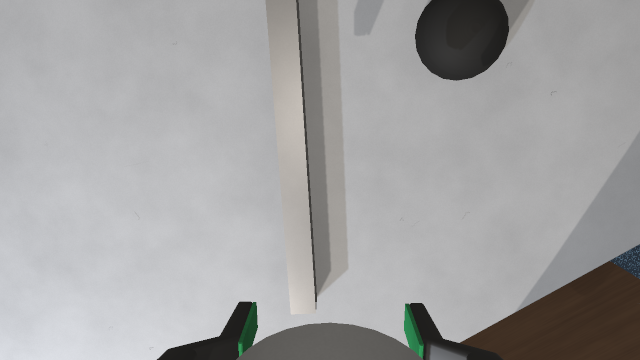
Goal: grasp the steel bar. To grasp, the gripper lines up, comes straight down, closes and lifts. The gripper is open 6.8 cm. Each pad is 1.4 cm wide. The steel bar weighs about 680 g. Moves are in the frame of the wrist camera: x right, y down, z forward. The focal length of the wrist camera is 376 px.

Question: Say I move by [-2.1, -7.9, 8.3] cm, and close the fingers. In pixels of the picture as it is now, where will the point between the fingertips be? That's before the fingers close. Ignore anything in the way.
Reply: [297, 156]

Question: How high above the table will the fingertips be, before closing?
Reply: 1.2 cm

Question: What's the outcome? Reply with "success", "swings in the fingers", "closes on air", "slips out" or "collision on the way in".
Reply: success
